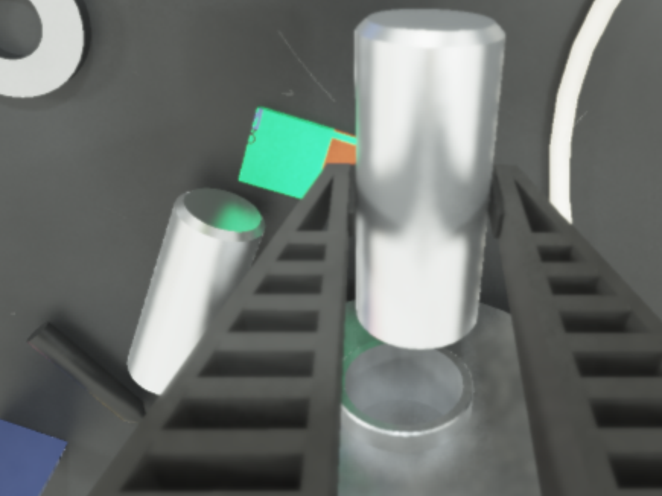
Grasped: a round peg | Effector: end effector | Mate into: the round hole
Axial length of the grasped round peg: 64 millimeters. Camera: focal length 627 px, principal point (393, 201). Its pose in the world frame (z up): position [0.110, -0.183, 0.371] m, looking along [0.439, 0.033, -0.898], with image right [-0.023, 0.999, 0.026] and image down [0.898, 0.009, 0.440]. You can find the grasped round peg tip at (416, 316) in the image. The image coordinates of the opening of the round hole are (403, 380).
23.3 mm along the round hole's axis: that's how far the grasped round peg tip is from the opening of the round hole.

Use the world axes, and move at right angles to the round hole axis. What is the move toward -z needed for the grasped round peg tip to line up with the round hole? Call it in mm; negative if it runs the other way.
6
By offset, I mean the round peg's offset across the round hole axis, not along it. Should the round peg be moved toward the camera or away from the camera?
away from the camera
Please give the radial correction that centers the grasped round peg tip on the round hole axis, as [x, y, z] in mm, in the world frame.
[0.0, -1.9, -5.6]
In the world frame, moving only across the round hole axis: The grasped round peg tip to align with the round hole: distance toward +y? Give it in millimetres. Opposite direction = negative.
-2
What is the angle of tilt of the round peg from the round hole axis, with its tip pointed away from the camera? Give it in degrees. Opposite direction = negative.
0
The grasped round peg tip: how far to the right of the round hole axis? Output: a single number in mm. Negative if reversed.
2
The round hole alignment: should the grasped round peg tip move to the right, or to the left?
left
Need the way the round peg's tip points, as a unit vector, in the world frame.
[1.00, 0.00, 0.00]
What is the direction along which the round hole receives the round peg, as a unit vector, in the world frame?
[1.00, 0.00, 0.00]
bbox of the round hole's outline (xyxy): [344, 342, 463, 424]
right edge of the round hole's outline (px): (462, 383)
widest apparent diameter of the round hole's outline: 118 px
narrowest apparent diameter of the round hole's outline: 82 px
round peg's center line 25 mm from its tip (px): (421, 215)
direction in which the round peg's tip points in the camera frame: [-0.02, 0.90, 0.44]
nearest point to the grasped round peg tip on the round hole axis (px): (406, 301)
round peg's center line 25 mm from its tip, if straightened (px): (421, 215)
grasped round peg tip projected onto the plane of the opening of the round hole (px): (412, 396)
